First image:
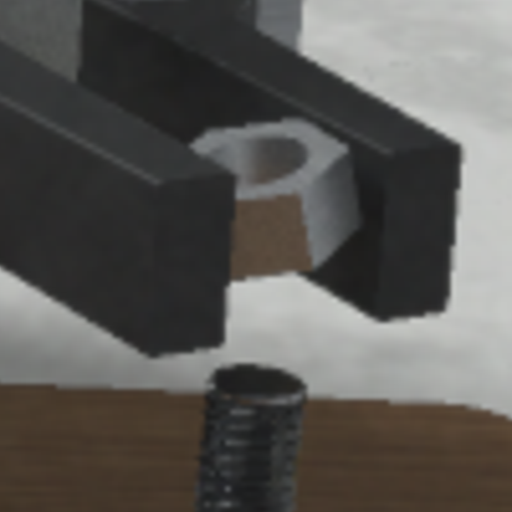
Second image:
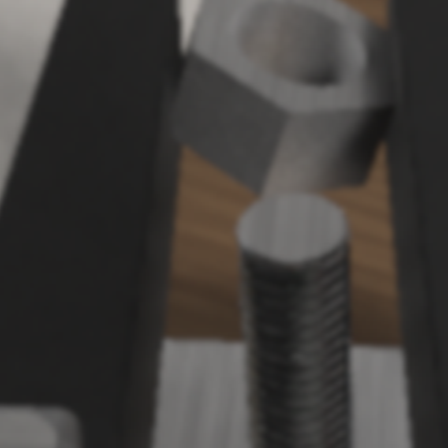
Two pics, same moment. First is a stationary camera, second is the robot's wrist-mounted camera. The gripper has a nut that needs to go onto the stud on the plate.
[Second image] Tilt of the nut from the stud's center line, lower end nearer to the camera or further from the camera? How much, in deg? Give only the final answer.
2 degrees further

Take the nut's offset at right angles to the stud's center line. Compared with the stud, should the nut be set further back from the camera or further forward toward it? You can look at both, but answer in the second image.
Further back

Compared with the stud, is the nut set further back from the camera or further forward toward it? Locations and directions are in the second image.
Further forward

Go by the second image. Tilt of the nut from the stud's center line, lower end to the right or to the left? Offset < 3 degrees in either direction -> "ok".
left

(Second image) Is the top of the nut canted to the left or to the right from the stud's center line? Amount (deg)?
17 degrees right
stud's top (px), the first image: [257, 380]
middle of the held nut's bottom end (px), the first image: [266, 240]
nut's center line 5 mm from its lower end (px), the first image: [258, 194]
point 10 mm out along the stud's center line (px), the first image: [269, 282]
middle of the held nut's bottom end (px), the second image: [269, 127]
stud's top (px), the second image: [293, 225]
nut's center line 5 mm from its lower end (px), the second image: [286, 78]
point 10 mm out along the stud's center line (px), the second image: [289, 131]
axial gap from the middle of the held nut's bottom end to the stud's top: 13 mm
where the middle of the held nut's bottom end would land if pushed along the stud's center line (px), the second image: [274, 252]
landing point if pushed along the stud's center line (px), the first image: [252, 367]

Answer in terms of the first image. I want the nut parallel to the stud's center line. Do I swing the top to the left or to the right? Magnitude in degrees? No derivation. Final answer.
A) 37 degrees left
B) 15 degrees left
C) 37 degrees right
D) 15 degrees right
D

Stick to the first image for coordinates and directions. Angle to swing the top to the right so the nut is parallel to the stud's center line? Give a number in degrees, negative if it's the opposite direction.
15
